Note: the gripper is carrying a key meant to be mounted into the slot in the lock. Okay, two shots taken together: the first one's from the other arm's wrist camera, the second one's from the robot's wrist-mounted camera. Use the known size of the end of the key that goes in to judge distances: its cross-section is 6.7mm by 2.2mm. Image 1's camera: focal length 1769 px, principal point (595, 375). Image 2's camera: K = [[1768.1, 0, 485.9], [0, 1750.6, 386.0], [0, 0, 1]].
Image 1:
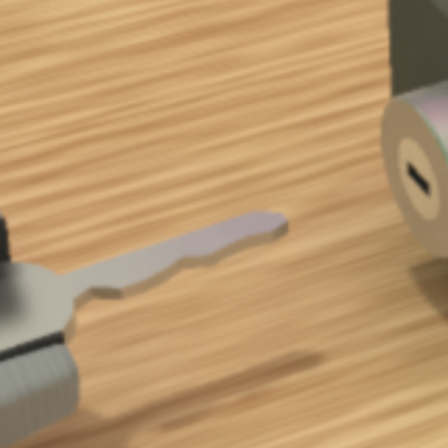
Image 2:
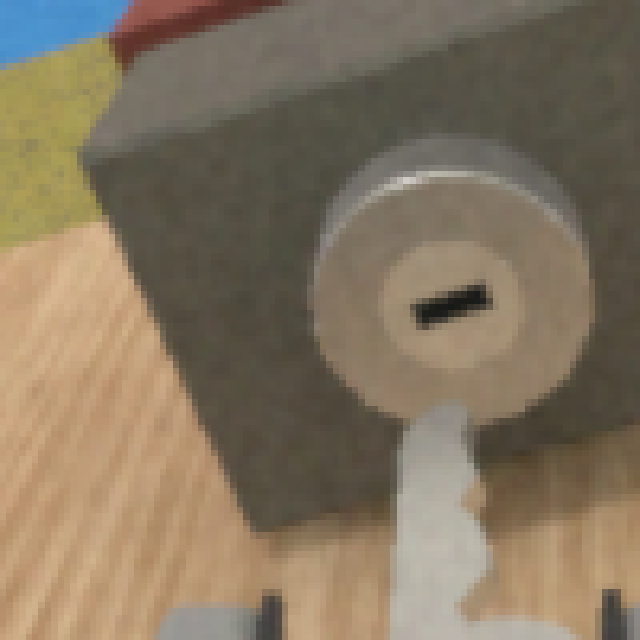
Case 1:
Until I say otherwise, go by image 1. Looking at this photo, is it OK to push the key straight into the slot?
Yes. It's lined up and straight, so push it straight in.

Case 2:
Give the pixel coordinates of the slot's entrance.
(418, 179)

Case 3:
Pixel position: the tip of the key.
(285, 222)

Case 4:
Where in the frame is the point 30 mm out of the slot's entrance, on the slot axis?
(233, 240)

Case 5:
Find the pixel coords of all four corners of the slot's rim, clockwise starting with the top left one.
(407, 159), (430, 184), (430, 199), (407, 173)

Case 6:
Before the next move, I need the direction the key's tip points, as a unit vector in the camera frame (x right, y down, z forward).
[0.84, -0.34, 0.42]

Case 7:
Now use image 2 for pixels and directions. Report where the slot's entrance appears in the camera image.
(452, 305)

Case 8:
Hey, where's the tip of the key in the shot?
(448, 415)

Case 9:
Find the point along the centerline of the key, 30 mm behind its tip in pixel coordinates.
(445, 629)

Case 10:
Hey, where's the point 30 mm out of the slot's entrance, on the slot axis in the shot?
(449, 464)

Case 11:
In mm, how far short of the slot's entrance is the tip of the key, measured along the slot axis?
21.8 mm

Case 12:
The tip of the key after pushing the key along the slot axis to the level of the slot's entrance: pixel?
(450, 306)

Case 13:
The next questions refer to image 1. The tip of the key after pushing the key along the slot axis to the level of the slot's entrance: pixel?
(418, 178)
